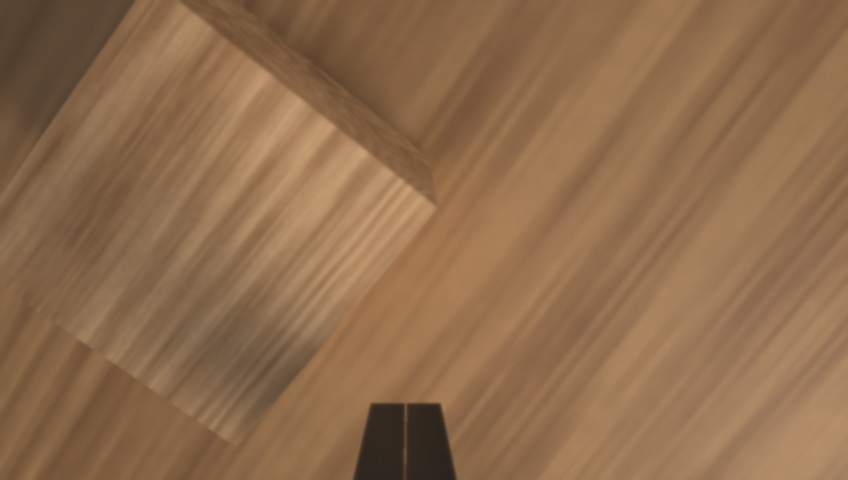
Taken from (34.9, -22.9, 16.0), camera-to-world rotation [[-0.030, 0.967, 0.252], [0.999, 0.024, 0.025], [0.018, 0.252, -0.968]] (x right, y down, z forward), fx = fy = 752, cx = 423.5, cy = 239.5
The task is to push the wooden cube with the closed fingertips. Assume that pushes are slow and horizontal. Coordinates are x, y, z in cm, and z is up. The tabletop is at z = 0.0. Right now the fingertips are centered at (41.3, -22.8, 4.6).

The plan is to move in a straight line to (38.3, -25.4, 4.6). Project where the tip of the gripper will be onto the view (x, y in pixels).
(240, 260)

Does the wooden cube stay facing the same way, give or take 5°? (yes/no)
yes
